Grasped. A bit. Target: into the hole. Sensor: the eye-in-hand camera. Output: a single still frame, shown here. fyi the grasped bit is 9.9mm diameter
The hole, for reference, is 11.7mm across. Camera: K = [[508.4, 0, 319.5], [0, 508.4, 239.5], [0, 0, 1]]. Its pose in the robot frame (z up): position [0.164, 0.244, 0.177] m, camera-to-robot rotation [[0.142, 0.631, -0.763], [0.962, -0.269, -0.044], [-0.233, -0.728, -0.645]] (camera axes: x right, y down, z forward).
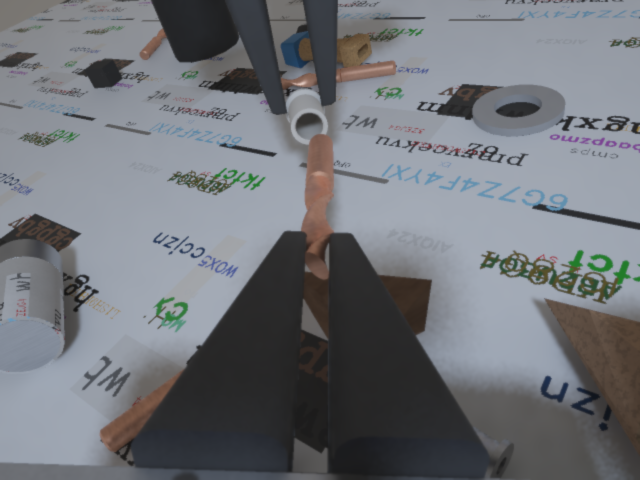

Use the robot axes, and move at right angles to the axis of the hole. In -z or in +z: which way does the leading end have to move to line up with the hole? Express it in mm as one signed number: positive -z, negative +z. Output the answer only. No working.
-5

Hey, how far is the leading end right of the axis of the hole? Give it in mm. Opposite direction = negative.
3

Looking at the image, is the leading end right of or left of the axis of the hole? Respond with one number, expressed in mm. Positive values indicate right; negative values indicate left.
3

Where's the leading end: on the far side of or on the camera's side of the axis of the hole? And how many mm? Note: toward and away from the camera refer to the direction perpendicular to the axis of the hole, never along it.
far side, 5 mm

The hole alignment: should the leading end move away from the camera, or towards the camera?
towards

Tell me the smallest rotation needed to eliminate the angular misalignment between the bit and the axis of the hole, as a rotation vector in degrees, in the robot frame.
[-1, 1, 7]

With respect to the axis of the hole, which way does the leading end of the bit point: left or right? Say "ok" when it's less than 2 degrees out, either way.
right

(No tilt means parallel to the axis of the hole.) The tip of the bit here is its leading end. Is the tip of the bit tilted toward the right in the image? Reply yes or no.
yes

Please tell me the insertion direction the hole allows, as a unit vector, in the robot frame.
[-0.99, 0.00, -0.16]

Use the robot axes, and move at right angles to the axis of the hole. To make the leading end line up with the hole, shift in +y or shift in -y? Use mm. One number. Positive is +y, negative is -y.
-3
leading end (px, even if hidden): (321, 144)
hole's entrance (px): (309, 126)
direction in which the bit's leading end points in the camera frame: [0.01, -0.52, 0.86]
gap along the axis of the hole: 11 mm
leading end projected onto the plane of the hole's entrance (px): (318, 135)
